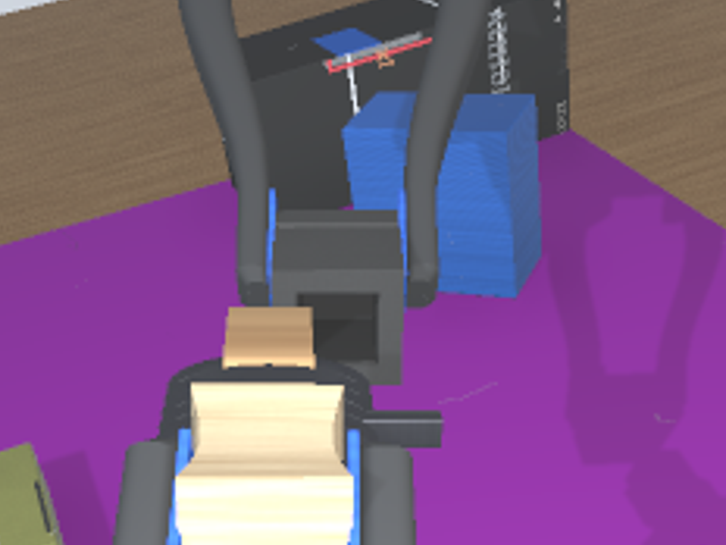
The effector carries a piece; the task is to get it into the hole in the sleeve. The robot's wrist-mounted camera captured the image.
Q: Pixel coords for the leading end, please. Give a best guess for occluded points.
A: (270, 343)

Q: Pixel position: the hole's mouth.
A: (338, 329)

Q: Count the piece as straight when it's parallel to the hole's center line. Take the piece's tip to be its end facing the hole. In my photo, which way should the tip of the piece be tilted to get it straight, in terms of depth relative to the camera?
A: Toward the camera

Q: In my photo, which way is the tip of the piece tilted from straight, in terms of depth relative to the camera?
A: Away from the camera

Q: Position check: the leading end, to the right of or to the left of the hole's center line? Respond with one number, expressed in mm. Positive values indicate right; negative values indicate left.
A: -9

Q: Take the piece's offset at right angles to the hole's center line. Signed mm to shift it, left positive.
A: -9 mm

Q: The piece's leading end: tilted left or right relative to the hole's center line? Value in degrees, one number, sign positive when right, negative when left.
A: -1.8

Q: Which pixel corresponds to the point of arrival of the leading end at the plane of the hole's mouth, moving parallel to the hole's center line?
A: (278, 246)

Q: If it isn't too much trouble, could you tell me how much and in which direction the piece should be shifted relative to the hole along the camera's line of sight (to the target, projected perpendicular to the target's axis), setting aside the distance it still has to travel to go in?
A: 13 mm away from the camera

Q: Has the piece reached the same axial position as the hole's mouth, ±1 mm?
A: no

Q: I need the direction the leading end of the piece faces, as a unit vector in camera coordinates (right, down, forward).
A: [-0.05, -0.50, 0.87]

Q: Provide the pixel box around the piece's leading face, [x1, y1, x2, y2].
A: [231, 307, 308, 379]

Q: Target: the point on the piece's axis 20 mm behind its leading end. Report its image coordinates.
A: (268, 409)

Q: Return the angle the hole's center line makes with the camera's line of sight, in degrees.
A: 28.8°
